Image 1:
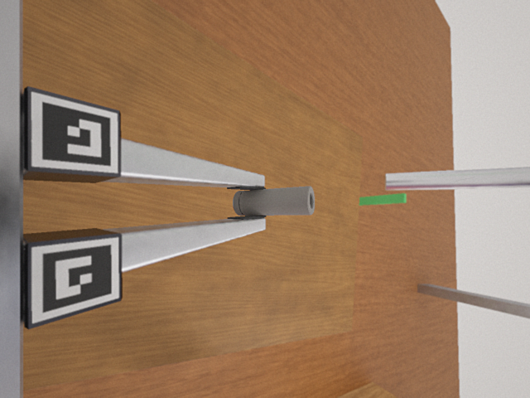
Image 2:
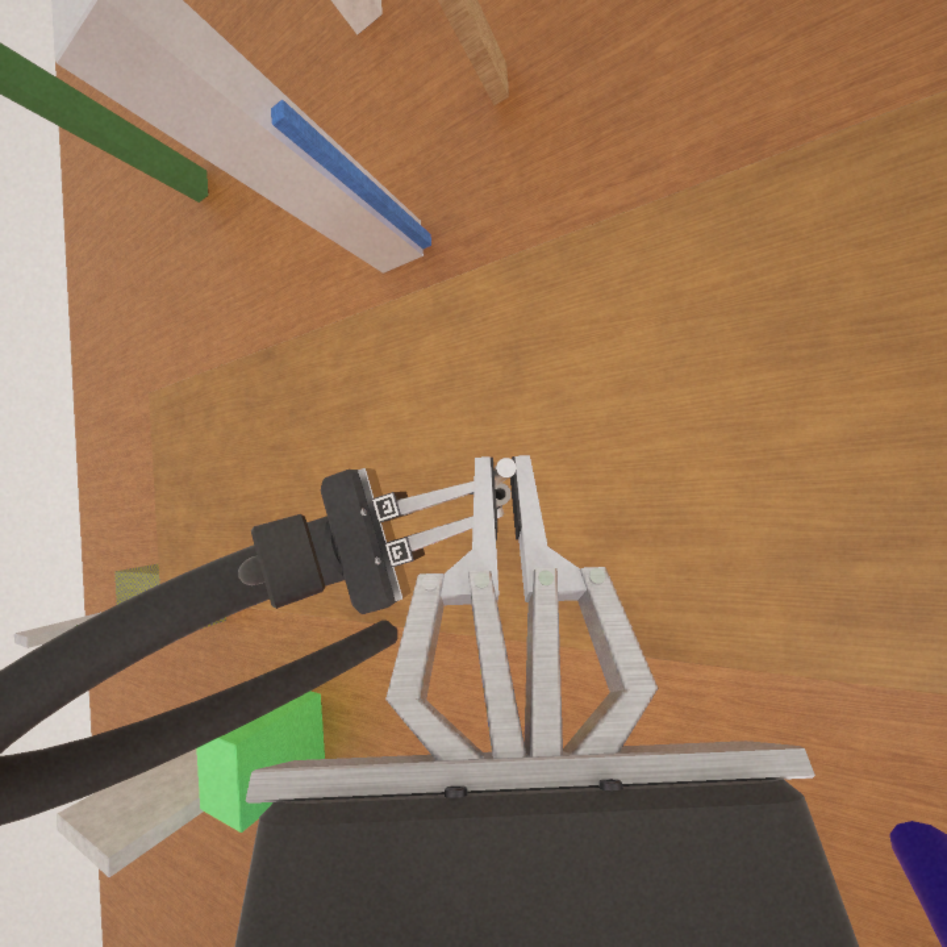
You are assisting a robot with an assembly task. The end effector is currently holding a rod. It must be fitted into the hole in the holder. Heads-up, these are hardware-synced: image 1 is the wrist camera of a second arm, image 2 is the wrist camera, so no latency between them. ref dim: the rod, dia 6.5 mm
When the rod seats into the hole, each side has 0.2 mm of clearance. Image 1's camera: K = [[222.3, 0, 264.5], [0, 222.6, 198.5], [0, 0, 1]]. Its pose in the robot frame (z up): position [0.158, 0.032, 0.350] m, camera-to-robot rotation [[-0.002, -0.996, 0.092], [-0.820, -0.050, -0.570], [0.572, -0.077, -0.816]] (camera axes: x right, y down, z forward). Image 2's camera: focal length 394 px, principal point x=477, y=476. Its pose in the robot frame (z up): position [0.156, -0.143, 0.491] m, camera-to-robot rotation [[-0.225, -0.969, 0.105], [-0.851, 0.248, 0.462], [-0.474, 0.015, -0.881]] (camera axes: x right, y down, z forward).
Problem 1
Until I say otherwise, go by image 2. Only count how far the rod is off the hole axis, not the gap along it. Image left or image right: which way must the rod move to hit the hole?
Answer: Image right
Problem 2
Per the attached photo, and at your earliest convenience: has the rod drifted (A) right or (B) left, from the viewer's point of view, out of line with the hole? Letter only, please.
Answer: B
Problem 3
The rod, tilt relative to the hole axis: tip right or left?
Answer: left
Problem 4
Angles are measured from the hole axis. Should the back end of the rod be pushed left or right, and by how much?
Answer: Left, 2°
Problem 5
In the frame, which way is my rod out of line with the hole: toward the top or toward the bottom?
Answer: top
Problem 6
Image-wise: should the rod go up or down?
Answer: Down
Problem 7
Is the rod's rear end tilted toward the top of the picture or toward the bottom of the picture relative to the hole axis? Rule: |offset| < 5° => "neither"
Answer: neither
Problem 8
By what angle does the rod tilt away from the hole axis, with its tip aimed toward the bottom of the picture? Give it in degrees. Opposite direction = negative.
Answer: -1
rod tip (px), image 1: x=385, y=182
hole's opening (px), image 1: x=311, y=200
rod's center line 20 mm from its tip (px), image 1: x=451, y=179
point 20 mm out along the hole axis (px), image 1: x=358, y=198
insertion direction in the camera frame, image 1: [-0.90, 0.04, 0.43]
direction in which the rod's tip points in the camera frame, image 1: [-0.91, 0.01, 0.41]
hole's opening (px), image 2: x=500, y=493
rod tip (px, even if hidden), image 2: x=490, y=482
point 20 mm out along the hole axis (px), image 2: x=502, y=491
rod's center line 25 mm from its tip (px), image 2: x=494, y=479
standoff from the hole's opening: 29.8 mm
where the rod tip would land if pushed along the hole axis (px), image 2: x=488, y=487
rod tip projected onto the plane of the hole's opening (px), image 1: x=308, y=187
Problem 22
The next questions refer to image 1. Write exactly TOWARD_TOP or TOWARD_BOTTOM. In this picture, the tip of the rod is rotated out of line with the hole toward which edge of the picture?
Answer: TOWARD_TOP
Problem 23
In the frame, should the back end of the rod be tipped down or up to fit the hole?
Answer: up
